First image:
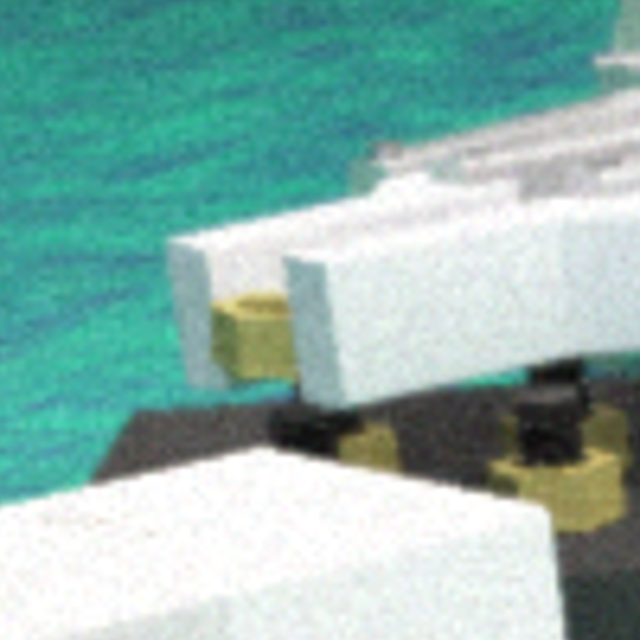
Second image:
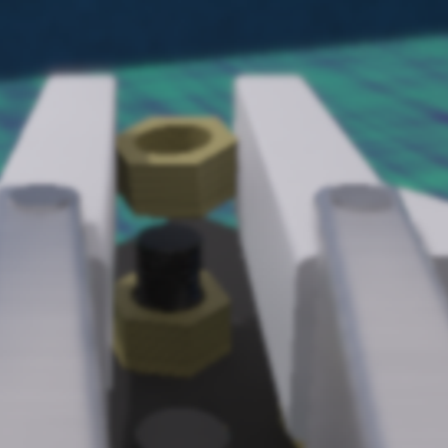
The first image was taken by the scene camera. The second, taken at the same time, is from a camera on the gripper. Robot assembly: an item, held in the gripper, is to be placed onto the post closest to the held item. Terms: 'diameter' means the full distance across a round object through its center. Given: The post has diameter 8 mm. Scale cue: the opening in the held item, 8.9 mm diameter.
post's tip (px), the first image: x=300, y=412
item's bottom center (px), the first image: x=281, y=368
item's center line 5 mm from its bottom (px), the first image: x=278, y=322
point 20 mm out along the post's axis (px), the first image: x=272, y=225
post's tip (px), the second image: x=168, y=235
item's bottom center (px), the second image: x=178, y=193
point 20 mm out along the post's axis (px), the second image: x=171, y=68
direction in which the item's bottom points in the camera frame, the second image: [0.09, 0.94, 0.33]
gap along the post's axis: 4.9 mm
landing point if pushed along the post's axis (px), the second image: x=177, y=232
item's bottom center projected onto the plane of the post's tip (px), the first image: x=287, y=413
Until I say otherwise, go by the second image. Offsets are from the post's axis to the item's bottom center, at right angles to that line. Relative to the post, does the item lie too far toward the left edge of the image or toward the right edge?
It lies too far toward the right edge.
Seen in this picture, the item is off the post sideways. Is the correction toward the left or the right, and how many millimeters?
Toward the left, 1.0 mm
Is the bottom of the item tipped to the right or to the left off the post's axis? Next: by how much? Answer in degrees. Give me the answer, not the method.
right, 5°
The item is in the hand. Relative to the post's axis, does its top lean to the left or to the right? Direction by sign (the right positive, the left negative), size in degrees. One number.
-5
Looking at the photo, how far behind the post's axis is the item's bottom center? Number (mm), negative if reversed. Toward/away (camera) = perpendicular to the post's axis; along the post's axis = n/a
1.0
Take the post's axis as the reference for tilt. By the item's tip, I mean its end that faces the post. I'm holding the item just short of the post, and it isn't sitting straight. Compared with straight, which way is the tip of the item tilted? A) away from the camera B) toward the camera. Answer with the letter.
A
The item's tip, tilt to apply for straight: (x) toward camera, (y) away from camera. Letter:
x
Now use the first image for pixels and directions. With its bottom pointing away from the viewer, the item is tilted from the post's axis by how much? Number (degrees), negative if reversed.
3
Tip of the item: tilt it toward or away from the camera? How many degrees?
Toward, 3°
